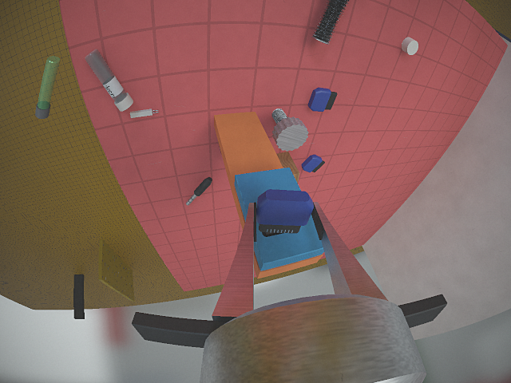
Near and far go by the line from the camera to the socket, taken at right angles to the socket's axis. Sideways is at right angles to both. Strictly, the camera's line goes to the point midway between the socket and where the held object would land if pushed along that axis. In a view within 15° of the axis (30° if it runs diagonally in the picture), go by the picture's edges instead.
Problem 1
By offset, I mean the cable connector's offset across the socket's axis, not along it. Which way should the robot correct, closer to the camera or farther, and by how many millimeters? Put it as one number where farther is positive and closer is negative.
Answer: +4.4 mm

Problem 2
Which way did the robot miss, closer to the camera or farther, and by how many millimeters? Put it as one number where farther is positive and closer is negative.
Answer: -4.4 mm

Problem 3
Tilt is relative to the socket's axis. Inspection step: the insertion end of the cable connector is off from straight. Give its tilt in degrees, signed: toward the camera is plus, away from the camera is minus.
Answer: 4°

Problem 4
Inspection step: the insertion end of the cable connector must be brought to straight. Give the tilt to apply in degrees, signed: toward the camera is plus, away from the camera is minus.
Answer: -4°

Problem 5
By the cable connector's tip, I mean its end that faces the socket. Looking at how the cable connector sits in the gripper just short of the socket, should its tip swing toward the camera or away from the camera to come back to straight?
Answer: Its tip should swing 4° away from the camera.

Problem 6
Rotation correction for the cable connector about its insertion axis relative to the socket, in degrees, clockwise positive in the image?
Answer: -17

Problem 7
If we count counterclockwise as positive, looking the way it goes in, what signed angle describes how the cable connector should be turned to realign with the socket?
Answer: 17°

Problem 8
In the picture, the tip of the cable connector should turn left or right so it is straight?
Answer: left

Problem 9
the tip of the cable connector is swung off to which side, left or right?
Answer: right

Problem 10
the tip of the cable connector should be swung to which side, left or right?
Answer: left

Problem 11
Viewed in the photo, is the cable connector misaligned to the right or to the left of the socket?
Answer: Left

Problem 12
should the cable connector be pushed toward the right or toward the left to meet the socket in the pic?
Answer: toward the right
